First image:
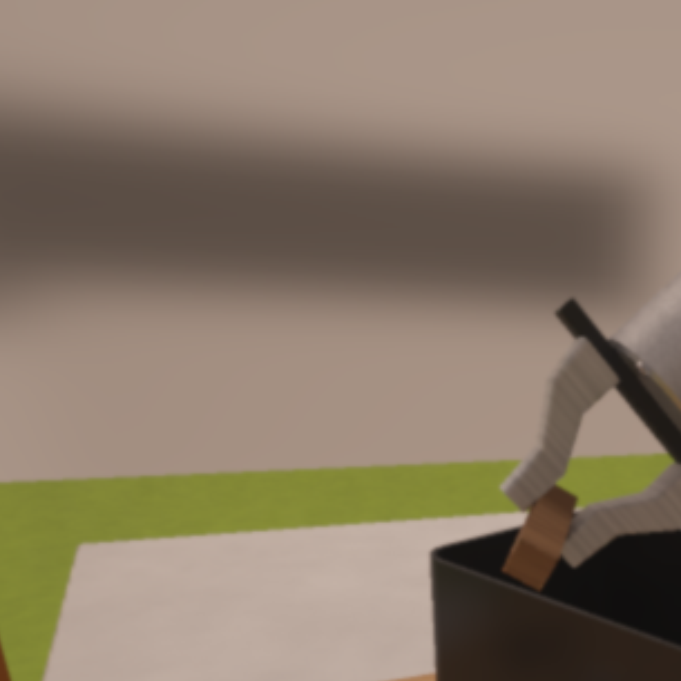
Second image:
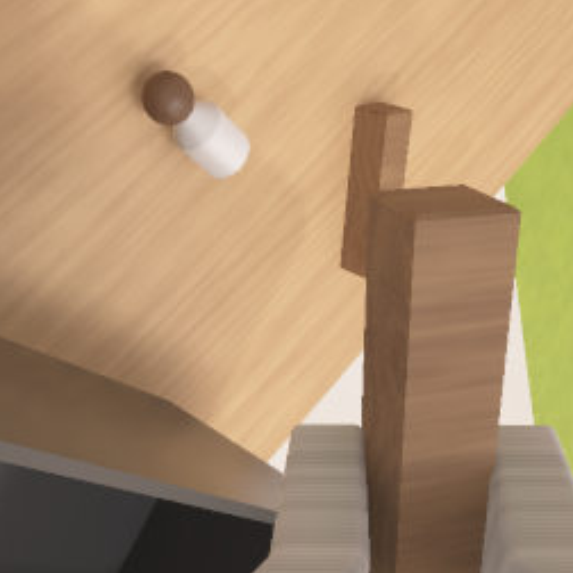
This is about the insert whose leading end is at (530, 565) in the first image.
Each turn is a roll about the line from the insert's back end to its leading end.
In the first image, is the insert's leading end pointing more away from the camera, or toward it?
toward
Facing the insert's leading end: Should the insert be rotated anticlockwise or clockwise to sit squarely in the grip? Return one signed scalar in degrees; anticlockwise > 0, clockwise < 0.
-19.3
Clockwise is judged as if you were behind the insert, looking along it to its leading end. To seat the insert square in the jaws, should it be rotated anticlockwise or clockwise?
anticlockwise
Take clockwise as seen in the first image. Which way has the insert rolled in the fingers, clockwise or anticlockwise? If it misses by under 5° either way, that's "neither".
anticlockwise
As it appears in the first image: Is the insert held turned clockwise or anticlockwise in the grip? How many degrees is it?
19.3° anticlockwise
